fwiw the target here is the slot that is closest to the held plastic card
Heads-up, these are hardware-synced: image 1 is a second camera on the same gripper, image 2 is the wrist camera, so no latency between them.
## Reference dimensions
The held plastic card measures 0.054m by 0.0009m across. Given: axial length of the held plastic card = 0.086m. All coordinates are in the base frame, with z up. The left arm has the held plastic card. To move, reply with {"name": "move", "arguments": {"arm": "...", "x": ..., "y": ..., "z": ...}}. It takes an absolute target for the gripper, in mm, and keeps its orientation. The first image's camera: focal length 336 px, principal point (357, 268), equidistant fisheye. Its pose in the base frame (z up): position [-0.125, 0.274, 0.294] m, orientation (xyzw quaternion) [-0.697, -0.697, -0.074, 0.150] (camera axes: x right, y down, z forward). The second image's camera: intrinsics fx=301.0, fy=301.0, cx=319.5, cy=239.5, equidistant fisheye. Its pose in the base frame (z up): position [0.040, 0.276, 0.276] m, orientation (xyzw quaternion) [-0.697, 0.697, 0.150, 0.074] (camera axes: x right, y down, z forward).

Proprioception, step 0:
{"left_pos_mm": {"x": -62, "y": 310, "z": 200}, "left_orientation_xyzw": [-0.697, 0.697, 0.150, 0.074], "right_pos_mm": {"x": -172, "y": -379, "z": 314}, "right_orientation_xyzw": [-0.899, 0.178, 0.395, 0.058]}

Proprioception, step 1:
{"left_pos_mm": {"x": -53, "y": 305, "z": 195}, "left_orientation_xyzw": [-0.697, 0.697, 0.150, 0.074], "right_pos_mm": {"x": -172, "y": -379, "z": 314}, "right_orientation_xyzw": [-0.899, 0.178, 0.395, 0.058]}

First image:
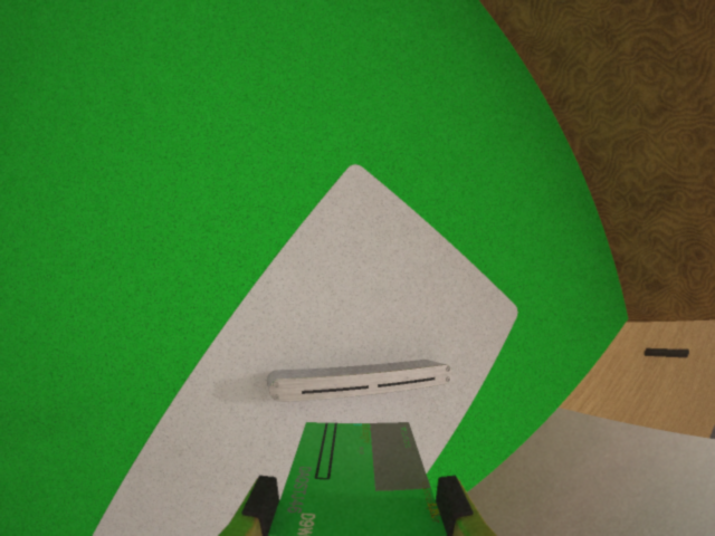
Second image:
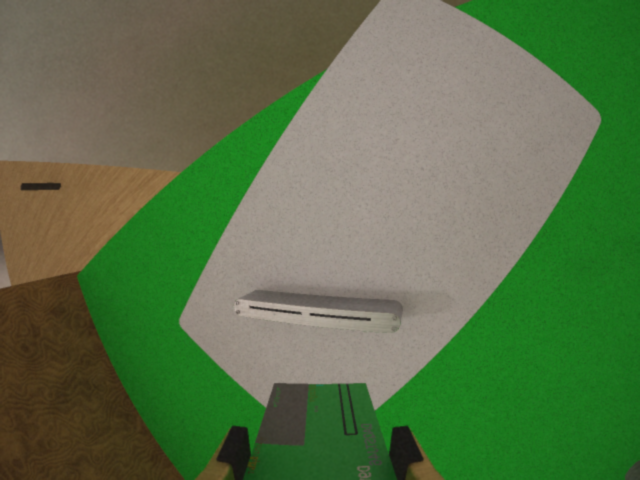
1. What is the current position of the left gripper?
{"x": -53, "y": 305, "z": 195}

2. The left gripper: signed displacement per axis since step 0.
{"x": 9, "y": -5, "z": -5}

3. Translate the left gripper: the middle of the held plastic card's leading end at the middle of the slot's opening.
{"name": "move", "arguments": {"arm": "left", "x": -47, "y": 319, "z": 98}}
